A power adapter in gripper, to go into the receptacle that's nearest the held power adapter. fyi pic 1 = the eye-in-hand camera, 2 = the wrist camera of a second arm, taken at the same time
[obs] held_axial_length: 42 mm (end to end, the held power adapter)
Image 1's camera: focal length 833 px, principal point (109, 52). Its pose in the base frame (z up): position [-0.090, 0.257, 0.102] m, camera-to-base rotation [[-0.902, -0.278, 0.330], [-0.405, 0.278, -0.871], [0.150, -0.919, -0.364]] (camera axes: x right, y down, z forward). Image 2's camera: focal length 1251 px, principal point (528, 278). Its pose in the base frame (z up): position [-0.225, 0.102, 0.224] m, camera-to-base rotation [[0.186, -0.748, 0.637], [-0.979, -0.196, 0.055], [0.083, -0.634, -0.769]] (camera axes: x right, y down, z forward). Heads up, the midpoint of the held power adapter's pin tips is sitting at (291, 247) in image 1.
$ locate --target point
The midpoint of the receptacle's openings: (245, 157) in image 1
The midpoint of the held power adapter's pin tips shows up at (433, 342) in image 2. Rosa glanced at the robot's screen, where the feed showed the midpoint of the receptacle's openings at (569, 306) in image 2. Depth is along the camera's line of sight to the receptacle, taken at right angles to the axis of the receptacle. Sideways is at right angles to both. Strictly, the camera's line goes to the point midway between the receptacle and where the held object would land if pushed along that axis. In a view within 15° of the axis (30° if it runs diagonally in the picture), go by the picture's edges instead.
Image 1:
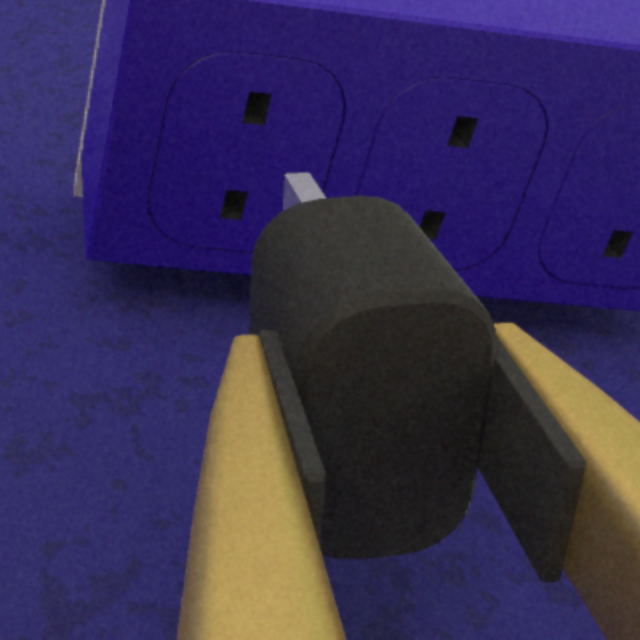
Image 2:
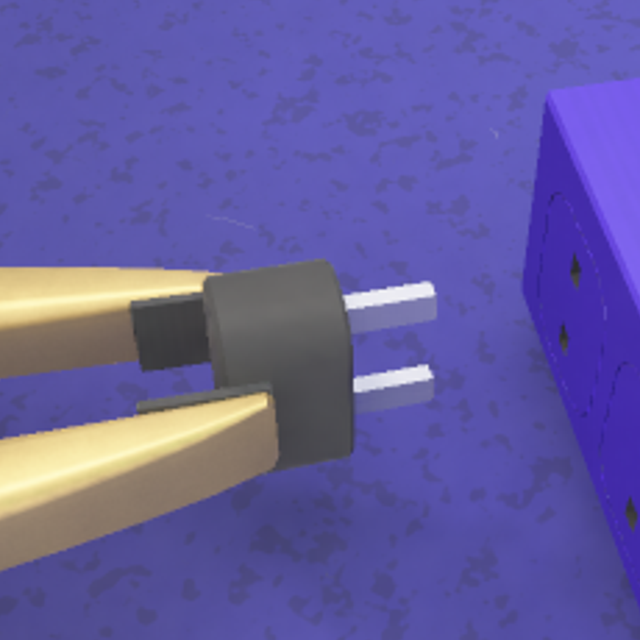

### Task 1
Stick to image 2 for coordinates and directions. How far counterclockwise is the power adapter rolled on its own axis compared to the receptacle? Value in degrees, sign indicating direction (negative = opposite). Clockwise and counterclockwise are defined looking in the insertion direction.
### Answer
10
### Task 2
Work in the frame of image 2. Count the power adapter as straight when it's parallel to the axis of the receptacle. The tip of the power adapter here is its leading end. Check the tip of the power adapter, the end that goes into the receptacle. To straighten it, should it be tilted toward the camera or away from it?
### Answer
Toward the camera
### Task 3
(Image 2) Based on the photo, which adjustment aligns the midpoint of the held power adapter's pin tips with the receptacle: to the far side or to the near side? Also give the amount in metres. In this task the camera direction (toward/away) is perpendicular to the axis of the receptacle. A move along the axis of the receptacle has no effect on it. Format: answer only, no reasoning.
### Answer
far side, 0.0007 m
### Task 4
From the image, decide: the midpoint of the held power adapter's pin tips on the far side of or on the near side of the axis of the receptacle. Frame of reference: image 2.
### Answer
near side
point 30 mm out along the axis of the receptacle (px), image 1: (282, 246)
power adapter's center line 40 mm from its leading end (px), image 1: (386, 427)
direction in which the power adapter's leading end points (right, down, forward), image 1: [-0.08, -0.33, 0.94]
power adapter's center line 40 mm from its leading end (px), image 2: (227, 379)
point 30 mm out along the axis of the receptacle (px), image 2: (425, 333)
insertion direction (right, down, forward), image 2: [0.95, -0.17, 0.24]
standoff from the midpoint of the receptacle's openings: 0.0288 m
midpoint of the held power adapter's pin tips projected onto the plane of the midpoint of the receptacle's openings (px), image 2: (572, 316)
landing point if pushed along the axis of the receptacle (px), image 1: (254, 161)
